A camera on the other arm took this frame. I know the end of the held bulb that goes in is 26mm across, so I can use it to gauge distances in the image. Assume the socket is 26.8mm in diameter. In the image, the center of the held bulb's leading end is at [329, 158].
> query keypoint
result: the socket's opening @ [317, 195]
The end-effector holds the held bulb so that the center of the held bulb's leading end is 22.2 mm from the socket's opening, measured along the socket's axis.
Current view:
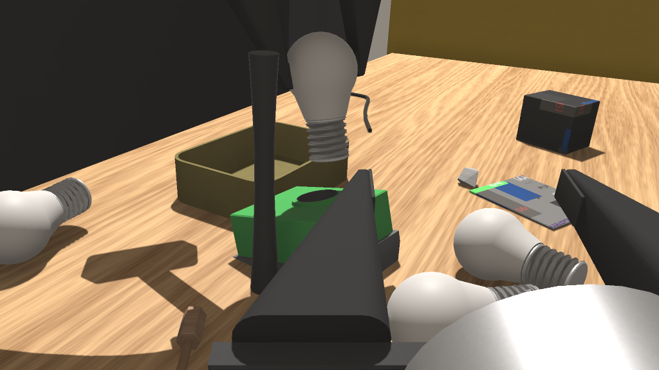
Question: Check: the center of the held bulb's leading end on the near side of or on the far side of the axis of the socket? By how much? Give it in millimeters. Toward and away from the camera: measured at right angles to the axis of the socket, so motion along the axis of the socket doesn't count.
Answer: Unclear from this view: somewhere between 6.0 mm to the near side and 6.0 mm to the far side. I'd look again from closer, or from another side.
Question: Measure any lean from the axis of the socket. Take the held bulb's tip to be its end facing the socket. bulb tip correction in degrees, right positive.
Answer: 4
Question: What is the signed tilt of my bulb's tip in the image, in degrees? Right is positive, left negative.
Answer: -4°
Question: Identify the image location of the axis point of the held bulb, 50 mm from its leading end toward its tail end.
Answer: [321, 77]
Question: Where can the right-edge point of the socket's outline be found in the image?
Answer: [338, 192]
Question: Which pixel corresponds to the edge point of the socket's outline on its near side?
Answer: [318, 201]
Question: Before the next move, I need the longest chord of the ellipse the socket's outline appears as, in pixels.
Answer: 42 px
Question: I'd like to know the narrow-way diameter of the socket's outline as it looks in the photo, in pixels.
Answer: 10 px
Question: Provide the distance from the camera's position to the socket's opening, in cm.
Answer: 33.9 cm
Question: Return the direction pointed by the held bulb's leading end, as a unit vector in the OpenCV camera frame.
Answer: [0.10, 0.97, 0.23]
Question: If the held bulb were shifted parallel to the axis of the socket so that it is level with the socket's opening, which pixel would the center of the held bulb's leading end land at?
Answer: [334, 192]
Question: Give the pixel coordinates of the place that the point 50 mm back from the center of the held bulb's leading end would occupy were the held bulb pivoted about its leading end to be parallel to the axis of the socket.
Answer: [316, 77]
